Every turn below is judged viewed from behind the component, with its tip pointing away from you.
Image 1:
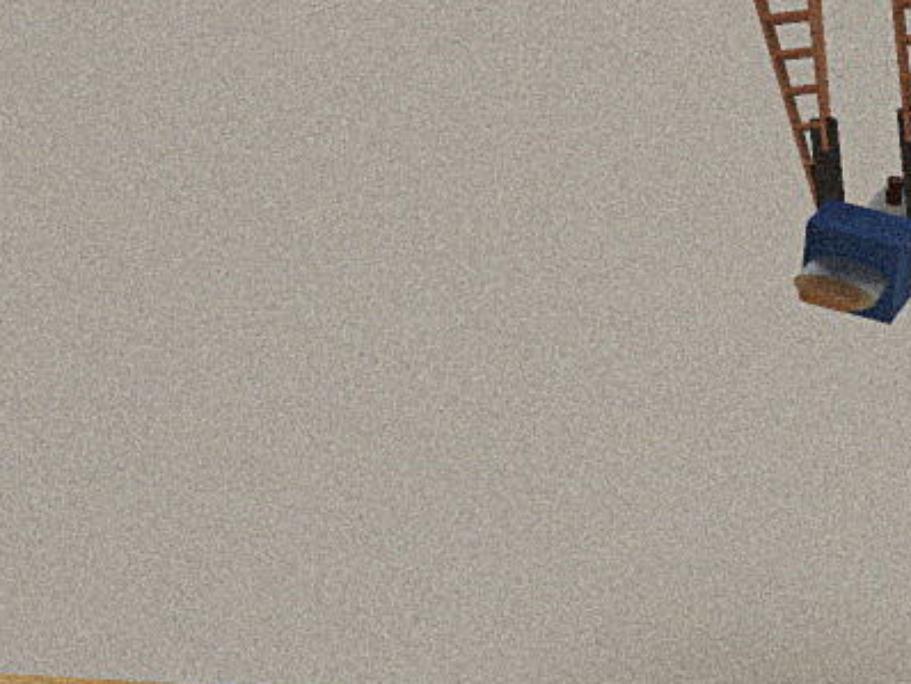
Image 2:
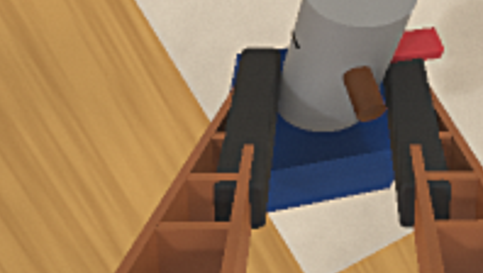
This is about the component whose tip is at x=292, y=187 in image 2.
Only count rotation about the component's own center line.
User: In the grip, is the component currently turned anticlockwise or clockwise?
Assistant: Anticlockwise
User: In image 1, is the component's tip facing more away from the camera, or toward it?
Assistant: Toward
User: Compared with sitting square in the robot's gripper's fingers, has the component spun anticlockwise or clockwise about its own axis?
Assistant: Anticlockwise
